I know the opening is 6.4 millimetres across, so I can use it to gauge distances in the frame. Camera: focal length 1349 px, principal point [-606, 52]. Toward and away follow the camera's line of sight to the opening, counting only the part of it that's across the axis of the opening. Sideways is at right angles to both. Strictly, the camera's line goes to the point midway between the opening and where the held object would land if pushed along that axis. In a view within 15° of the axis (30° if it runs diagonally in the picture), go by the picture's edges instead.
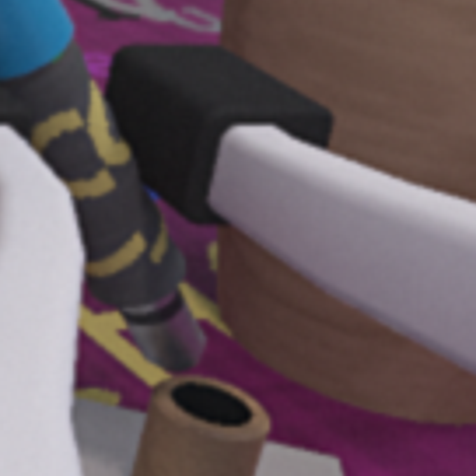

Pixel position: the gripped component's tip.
[178, 356]
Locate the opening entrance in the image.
[210, 404]
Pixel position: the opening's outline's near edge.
[206, 421]
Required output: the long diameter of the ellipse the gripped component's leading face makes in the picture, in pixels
46
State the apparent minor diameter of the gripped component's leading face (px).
32
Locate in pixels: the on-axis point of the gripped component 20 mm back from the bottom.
[100, 205]
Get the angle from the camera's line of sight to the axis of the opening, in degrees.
59
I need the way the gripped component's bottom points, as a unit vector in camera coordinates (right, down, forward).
[0.55, 0.75, 0.35]
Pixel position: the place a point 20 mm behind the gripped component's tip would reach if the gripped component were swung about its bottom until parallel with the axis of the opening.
[227, 167]
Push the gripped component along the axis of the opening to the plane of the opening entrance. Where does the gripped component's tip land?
[172, 377]
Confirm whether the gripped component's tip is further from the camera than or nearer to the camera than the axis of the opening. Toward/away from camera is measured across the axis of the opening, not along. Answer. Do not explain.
further
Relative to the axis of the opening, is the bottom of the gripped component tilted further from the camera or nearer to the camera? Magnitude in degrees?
23° further
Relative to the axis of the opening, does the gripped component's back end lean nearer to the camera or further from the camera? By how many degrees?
23° nearer
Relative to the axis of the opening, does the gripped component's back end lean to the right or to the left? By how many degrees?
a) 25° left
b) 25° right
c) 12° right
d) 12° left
a
